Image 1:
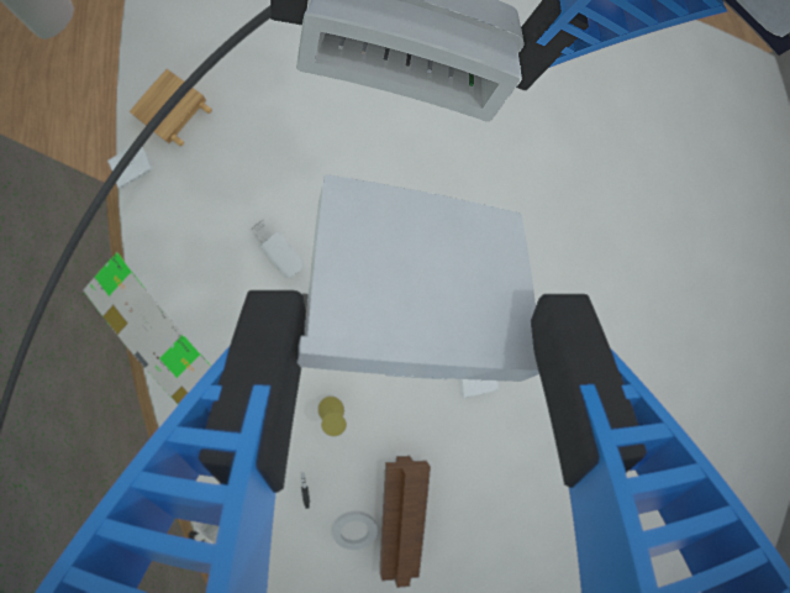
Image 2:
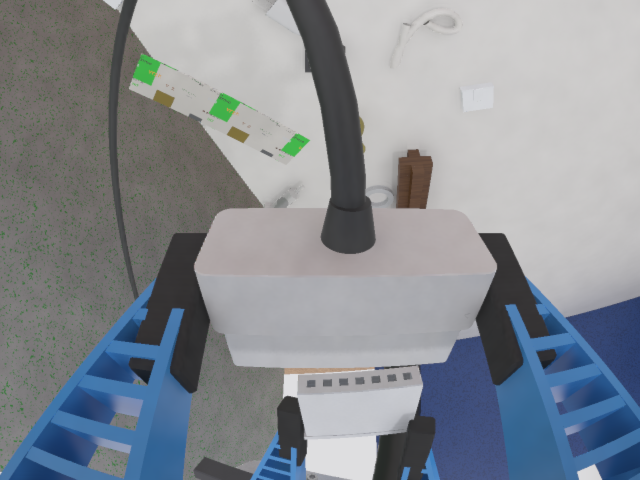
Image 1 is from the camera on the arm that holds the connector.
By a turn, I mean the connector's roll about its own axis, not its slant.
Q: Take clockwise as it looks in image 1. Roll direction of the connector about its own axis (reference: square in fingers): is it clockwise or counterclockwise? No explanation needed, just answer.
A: clockwise
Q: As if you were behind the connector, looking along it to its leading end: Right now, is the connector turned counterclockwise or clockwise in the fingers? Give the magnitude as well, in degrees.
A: clockwise, 16 deg
